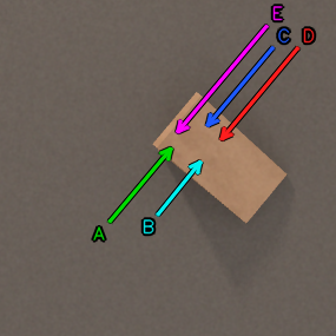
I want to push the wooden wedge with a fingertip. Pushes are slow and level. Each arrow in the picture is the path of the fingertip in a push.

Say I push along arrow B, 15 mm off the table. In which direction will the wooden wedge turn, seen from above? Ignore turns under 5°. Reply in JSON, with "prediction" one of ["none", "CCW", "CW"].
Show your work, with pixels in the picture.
The push goes from (157, 214) to (200, 162).
In the picture, it goes mostly up.
The center of mass is at (210, 151).
The push's line passes through the center of mass.
Pushing up, through the center of mass, slides it with almost no turn.
Answer: {"prediction": "none"}
